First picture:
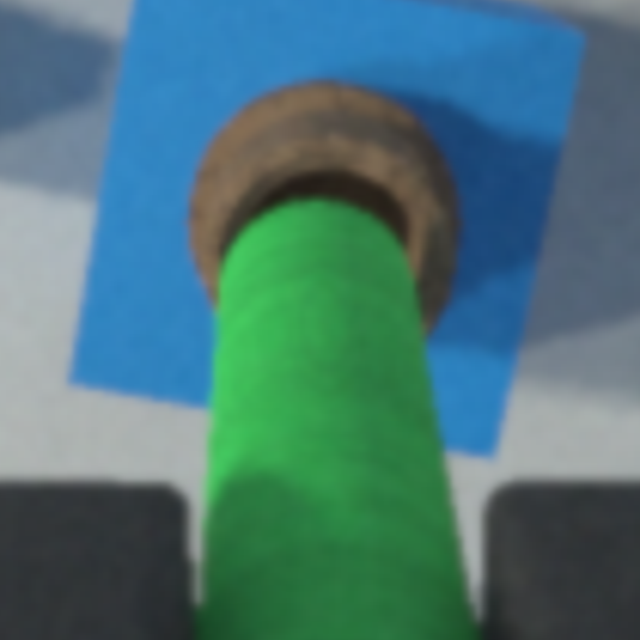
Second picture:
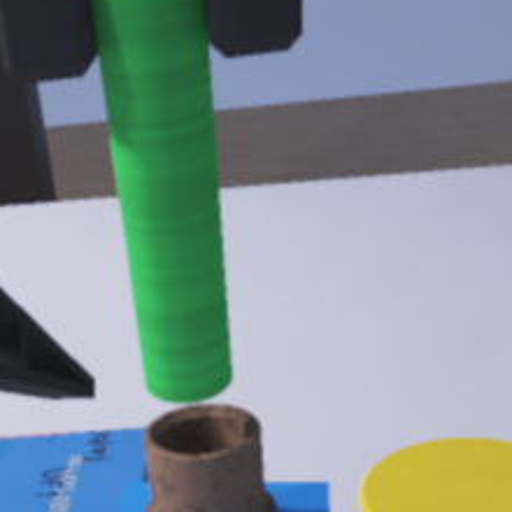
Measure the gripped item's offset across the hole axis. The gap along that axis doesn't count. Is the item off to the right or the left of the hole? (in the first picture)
It's off to the left.
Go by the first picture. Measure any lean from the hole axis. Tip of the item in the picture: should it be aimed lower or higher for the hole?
lower
